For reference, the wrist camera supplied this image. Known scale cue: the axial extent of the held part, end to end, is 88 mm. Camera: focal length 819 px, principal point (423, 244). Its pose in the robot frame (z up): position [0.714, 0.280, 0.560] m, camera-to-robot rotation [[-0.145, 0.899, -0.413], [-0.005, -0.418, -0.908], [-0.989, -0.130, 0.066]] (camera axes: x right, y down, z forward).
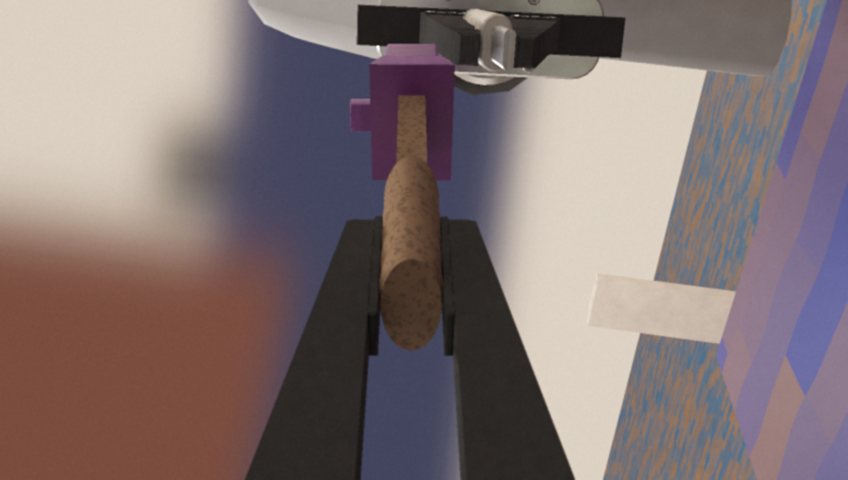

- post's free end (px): (509, 50)
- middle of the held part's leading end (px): (412, 81)
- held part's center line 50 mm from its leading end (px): (411, 183)
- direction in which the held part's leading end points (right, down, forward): [-0.01, -0.55, 0.84]

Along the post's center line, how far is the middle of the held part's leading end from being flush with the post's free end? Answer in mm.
Can't tell exactly when looking along the axis: about 0 to 9 mm. A look from the side would help.
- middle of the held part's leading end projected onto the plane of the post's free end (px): (411, 79)

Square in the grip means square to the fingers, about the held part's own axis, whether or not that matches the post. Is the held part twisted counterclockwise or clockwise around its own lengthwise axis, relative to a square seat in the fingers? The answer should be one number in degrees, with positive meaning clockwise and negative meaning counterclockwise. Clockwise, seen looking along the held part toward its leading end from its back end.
0

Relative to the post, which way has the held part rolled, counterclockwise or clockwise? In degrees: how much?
counterclockwise, 2°

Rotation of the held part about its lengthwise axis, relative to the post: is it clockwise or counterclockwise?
counterclockwise

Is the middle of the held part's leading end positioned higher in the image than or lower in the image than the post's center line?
lower

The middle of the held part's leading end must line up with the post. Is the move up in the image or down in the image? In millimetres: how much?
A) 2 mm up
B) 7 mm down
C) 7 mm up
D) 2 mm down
C

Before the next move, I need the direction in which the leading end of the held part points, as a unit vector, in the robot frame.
[-0.84, -0.53, 0.14]

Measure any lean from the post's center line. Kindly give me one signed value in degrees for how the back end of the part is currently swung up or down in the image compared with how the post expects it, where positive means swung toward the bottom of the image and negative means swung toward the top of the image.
+16°

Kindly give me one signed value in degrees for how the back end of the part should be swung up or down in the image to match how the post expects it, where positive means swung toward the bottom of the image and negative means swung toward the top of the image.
-16°

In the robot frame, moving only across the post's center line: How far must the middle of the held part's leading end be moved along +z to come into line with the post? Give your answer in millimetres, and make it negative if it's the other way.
-23

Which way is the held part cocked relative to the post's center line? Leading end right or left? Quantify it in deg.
right, 1°
